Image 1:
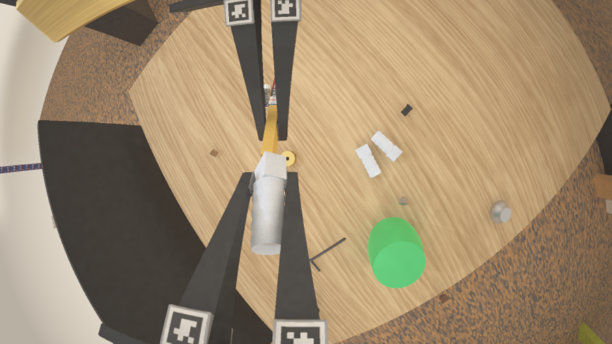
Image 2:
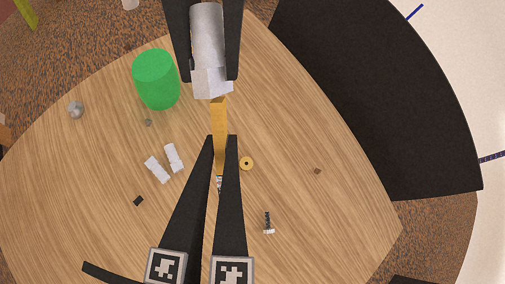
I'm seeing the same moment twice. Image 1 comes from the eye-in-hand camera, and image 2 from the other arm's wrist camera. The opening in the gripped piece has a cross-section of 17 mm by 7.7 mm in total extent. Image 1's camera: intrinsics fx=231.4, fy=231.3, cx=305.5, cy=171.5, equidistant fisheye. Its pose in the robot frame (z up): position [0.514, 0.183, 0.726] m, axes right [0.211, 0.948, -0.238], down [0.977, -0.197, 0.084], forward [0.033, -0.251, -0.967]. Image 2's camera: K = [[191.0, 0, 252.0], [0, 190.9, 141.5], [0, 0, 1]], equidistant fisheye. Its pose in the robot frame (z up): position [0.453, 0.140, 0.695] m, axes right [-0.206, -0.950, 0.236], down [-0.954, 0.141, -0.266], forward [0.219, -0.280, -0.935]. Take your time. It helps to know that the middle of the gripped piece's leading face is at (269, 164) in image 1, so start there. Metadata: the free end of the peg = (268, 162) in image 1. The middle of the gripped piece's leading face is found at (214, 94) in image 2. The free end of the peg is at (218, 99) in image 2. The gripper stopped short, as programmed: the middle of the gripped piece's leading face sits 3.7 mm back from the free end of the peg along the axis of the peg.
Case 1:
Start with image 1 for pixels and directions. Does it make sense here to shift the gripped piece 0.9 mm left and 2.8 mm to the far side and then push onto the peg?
Not yet. Tilt the gripped piece's back end 4° left, pivoting on its leading end. Twist it 28° counterclockwise, as seen from its back end. Then make that move, and push it straight on.
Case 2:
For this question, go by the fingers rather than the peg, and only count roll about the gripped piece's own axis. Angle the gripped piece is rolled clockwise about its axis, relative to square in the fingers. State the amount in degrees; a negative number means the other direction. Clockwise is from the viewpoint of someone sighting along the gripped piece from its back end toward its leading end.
28
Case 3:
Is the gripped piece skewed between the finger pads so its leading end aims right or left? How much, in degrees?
Left, 4°
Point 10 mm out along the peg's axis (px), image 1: (266, 175)
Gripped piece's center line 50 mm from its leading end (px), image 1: (268, 242)
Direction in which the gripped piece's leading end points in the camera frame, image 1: [-0.07, -0.80, 0.60]
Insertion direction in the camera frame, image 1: [0.00, -0.79, 0.61]
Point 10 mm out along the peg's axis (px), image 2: (217, 83)
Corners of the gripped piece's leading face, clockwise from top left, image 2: (193, 99), (217, 90), (234, 90), (211, 99)
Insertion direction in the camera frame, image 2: [0.00, 0.89, 0.45]
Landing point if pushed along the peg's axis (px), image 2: (214, 100)
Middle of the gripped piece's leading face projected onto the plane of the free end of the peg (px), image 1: (269, 160)
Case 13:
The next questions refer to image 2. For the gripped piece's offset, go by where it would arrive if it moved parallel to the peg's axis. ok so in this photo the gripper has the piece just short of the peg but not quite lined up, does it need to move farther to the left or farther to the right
farther to the right
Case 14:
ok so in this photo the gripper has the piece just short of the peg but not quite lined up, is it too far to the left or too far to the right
too far to the left
